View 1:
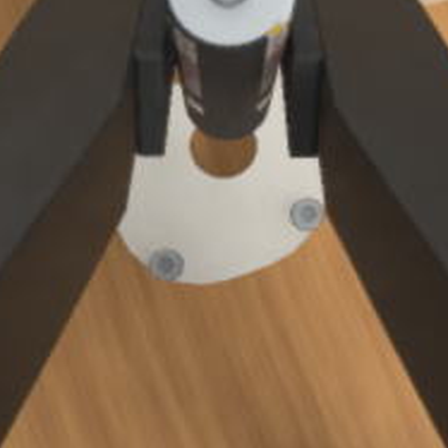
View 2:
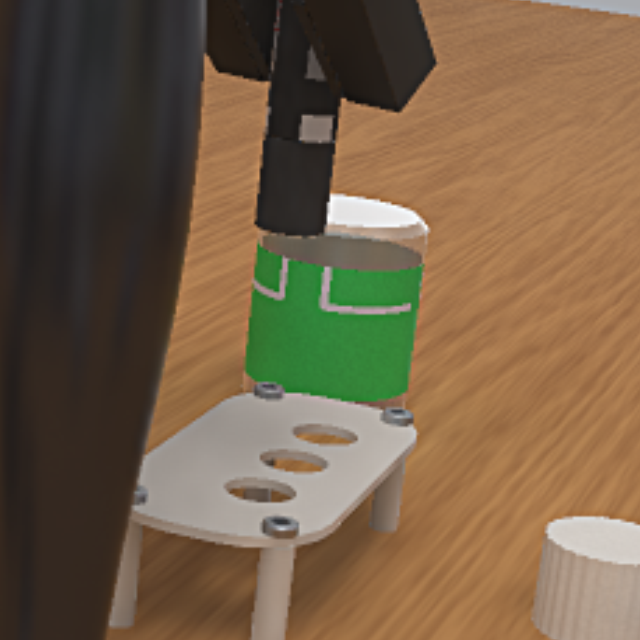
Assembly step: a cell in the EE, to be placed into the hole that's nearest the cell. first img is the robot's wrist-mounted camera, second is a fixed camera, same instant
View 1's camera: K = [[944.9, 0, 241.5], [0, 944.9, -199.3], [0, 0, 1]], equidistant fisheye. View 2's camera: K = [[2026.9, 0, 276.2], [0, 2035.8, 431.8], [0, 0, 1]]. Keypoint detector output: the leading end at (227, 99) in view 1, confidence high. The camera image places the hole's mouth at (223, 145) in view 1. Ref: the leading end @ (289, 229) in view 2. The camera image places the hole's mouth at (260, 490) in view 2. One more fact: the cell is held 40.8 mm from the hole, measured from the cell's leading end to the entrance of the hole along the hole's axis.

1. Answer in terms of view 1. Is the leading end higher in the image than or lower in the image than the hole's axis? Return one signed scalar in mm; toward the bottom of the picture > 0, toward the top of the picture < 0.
0.6
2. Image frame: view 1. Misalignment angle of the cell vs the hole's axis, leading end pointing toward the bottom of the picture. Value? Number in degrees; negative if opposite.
0.0
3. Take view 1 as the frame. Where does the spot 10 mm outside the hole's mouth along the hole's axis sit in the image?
(223, 135)
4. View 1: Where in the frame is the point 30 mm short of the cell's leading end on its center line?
(228, 34)
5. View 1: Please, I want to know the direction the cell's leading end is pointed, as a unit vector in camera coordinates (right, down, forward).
[-0.02, 0.50, 0.87]
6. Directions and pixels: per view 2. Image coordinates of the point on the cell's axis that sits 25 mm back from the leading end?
(309, 58)
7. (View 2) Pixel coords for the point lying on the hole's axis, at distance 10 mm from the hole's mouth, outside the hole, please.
(267, 427)
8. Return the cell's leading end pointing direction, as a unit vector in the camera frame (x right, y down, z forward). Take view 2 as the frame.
[-0.11, 0.95, 0.30]
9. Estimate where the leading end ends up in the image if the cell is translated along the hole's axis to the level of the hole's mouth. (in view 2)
(260, 491)
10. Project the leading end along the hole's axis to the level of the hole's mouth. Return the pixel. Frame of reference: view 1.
(226, 148)
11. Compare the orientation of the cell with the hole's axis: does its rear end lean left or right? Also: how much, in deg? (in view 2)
0.0 deg
